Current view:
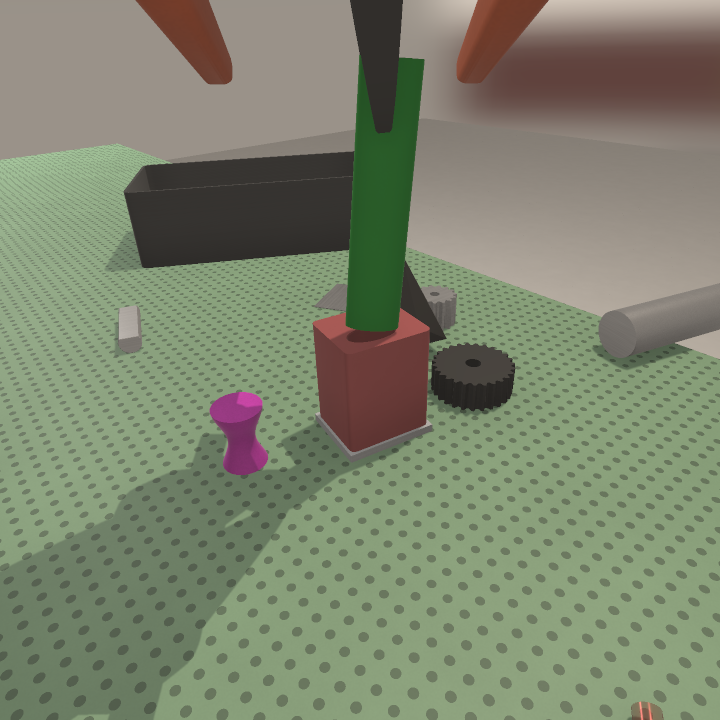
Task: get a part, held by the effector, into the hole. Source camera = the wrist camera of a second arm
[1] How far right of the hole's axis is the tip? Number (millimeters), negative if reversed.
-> 0.0
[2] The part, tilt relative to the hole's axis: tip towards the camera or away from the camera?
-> Towards
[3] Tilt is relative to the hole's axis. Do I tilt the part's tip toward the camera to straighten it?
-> No.
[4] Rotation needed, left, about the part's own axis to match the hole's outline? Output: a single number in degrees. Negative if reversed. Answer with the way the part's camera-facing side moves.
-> -27.8
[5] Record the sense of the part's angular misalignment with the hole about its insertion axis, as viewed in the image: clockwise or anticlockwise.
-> clockwise
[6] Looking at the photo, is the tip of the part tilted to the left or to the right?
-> To the left.
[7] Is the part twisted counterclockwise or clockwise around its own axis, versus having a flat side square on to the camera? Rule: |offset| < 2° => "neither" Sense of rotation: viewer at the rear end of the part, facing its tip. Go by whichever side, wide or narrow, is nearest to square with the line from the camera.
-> Counterclockwise
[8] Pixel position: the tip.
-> [371, 325]
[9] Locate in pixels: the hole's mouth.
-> [372, 332]
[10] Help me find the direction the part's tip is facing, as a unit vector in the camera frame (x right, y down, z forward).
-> [-0.06, 0.89, 0.46]
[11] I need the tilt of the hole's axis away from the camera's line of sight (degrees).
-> 61.9°
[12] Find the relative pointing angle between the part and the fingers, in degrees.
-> 10.1°
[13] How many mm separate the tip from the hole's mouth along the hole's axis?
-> 4.1 mm
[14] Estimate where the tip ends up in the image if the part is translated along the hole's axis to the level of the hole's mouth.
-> [372, 332]
